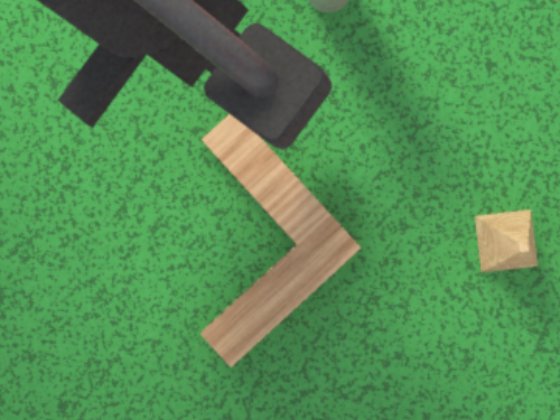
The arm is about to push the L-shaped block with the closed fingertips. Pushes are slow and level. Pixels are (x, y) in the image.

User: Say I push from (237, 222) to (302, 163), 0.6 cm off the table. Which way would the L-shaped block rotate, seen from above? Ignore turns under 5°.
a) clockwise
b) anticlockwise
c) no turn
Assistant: a
